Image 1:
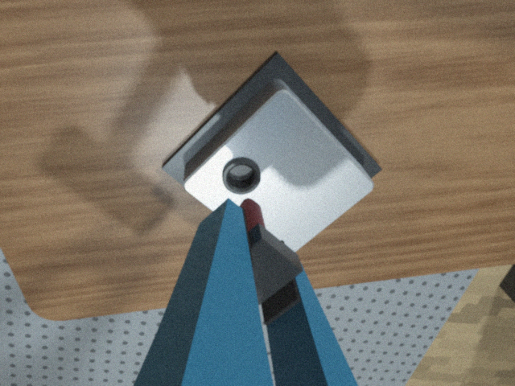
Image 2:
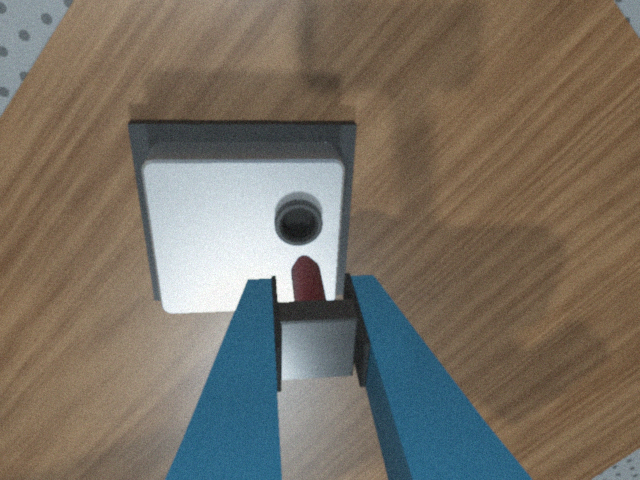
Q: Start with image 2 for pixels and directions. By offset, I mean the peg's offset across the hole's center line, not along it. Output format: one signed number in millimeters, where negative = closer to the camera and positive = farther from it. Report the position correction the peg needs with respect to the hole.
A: -1.0
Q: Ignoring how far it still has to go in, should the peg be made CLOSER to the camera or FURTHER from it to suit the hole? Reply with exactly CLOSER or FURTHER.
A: CLOSER
